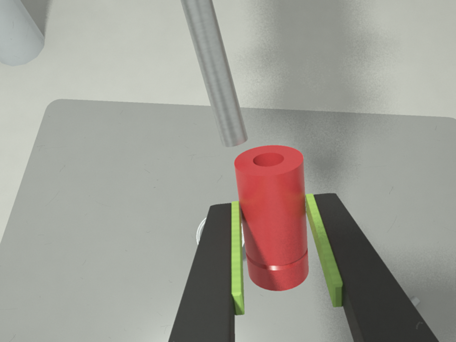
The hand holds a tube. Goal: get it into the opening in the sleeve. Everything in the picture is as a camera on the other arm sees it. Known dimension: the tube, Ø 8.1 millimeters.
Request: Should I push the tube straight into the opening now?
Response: No. Tilt the tube's rear end 8 degrees to the right and 2 degrees toward the viewer, pivoting on its tip. Shift the tube 9 mm to the right and 7 mm toward the viewer. Then slide it straight in.
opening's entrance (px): [268, 159]
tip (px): [234, 141]
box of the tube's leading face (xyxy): [222, 135, 247, 147]
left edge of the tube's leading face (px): [222, 144]
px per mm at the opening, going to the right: 3.4
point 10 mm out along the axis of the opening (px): [265, 127]
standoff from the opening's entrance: 4 mm
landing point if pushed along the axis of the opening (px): [236, 152]
